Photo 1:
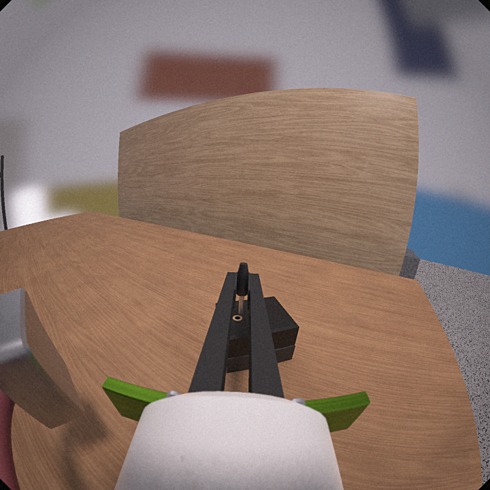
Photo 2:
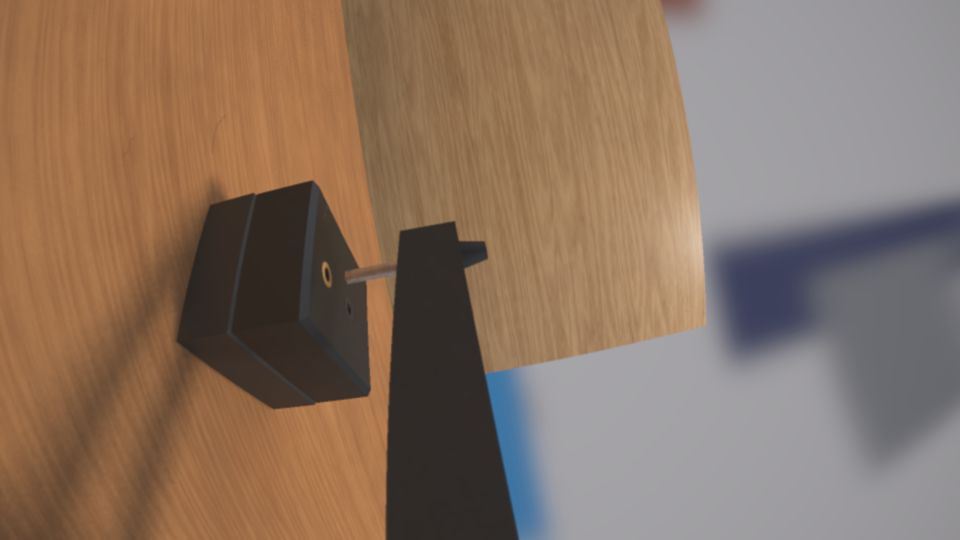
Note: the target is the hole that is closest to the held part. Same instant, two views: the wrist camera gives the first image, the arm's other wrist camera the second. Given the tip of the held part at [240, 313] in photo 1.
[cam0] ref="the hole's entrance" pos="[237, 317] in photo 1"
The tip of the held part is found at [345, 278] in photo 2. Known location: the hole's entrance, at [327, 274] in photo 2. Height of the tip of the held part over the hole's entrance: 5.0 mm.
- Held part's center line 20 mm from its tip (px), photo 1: [241, 291]
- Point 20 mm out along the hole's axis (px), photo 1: [238, 297]
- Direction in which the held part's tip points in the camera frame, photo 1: [-0.06, 0.96, 0.26]
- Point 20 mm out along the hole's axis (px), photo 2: [391, 262]
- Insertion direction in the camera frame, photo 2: [-0.98, 0.17, -0.03]
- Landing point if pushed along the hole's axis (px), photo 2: [329, 281]
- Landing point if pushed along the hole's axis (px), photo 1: [240, 318]
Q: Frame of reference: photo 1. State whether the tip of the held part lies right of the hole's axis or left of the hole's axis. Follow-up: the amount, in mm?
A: 2.3 mm right
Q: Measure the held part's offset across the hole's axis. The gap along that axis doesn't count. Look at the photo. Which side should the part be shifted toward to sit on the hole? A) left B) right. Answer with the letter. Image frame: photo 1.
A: A
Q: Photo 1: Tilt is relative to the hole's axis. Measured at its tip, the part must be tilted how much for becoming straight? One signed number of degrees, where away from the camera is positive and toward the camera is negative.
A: +2°
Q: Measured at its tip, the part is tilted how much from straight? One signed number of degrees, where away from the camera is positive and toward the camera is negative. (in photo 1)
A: -2°
